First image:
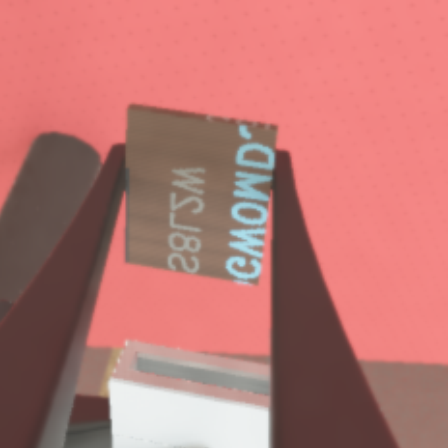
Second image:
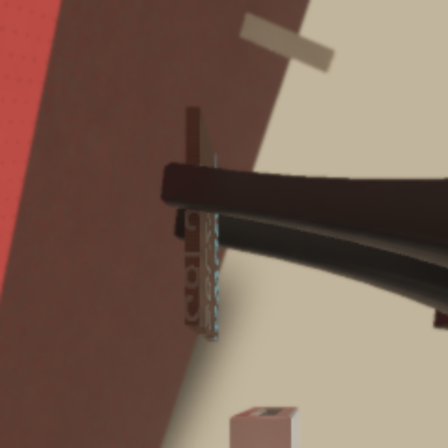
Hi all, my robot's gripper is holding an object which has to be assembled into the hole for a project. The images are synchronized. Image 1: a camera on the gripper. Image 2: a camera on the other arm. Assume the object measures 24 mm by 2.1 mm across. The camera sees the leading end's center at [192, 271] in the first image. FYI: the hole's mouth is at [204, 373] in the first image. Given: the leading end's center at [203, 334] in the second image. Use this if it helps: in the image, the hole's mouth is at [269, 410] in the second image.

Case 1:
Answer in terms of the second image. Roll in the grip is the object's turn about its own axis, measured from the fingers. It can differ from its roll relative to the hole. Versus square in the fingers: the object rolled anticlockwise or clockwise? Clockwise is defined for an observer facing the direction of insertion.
Clockwise

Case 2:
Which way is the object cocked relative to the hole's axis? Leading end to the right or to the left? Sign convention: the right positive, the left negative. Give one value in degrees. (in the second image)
0

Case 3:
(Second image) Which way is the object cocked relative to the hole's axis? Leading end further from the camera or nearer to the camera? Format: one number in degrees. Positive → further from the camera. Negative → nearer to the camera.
-3

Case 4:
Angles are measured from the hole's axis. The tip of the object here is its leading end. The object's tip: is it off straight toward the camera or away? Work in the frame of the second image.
Toward, by 3°.

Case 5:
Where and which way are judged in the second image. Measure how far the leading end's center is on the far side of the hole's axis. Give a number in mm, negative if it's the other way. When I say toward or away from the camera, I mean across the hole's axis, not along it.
-3.6

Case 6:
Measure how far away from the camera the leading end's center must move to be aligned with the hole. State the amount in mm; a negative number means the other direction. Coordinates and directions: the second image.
+3.6

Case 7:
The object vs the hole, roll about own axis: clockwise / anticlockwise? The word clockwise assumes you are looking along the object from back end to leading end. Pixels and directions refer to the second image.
Anticlockwise

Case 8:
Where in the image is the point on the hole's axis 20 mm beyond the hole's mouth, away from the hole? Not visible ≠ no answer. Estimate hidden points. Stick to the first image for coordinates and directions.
[206, 285]

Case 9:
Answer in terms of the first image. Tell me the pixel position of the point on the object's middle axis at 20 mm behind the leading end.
[198, 178]

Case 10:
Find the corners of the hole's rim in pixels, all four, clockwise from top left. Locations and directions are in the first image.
[137, 354], [277, 380], [274, 394], [132, 367]

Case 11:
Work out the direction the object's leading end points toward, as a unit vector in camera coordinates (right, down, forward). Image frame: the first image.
[-0.09, 0.89, 0.45]

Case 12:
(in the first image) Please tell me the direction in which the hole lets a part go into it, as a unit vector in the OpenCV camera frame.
[-0.04, 0.90, 0.44]

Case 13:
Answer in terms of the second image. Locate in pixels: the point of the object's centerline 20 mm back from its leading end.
[203, 211]

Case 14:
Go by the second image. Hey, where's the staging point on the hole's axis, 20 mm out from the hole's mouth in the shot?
[268, 293]

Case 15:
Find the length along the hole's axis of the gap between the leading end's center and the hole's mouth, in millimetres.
12.7

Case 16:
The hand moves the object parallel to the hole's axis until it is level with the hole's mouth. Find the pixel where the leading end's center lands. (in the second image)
[203, 412]

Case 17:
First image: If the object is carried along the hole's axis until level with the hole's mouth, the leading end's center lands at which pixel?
[191, 323]

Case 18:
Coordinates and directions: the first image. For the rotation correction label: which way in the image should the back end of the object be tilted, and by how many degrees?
Left, 2°

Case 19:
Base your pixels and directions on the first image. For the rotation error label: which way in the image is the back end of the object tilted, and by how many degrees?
Right, 2°
